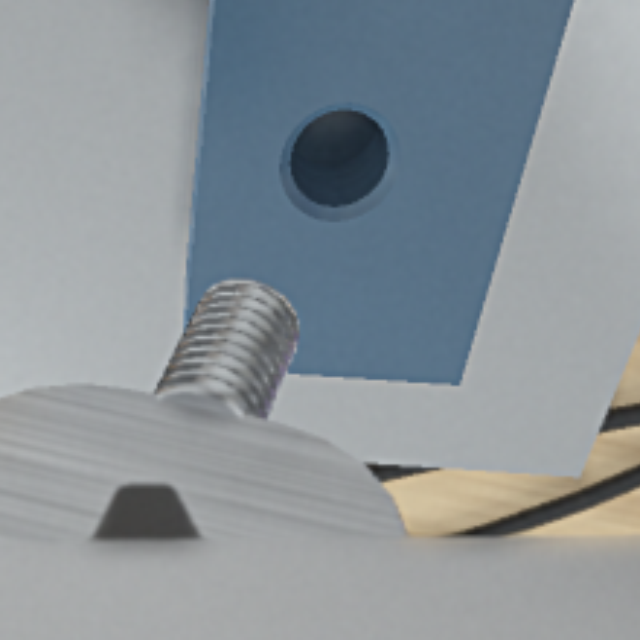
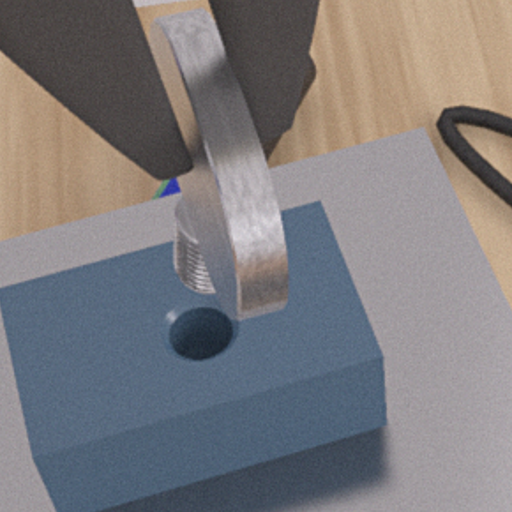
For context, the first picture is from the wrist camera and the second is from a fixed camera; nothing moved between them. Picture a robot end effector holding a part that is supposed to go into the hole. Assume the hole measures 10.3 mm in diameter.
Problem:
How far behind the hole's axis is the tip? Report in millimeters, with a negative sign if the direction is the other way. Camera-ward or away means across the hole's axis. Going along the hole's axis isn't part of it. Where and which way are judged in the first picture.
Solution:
0.3

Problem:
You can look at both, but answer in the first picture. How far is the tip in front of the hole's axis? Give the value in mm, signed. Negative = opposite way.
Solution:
-0.3

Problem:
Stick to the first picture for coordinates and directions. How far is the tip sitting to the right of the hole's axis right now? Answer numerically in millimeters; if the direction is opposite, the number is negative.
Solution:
-10.1

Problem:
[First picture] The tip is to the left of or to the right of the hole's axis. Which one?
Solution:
left

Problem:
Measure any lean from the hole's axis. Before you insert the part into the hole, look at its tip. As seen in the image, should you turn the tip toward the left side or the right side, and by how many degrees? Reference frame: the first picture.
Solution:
The left side, 16 degrees

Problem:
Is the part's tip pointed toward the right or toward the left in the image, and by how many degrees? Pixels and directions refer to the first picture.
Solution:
Toward the right, 16°

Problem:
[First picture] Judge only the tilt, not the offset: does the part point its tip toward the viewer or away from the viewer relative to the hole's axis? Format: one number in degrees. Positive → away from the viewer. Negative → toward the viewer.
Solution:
-1

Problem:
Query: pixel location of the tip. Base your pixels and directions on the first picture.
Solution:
[248, 324]

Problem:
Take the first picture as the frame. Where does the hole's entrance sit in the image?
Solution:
[340, 164]

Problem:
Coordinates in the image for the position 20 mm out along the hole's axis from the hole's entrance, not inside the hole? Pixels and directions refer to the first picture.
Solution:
[355, 262]

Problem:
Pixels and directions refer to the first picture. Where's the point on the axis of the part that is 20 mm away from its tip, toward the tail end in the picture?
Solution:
[182, 470]

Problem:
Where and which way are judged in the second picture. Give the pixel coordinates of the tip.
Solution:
[209, 263]

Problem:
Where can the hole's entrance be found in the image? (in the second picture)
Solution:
[199, 329]

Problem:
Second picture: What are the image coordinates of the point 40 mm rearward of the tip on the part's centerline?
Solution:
[219, 116]

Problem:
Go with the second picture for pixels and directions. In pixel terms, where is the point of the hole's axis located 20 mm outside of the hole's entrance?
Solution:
[181, 249]

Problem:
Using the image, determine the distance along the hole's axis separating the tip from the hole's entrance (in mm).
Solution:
27.4 mm

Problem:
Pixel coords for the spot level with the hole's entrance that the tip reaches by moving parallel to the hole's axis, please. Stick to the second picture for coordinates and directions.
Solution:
[231, 373]

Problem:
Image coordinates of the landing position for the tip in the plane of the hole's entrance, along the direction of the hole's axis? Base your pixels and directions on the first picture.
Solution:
[243, 183]

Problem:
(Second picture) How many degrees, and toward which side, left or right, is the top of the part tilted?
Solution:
6 degrees, right
